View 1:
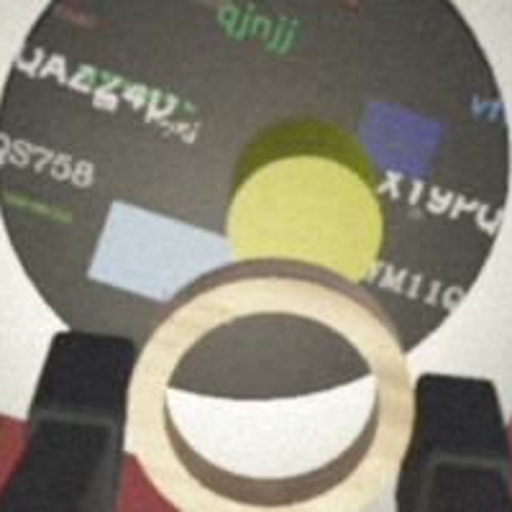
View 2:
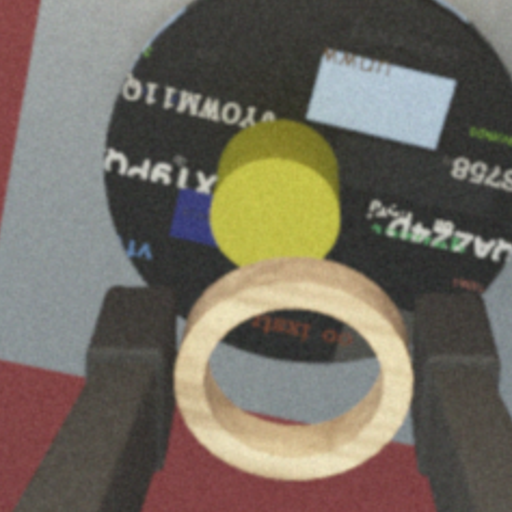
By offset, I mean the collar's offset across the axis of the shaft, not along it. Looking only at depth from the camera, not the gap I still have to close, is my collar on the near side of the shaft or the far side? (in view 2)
It's on the near side.

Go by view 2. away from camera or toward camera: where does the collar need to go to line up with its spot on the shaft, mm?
away from camera, 1 mm

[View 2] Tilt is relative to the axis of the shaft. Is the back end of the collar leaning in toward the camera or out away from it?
away

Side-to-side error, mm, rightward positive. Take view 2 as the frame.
4 mm

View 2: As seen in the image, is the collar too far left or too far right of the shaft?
Too far right
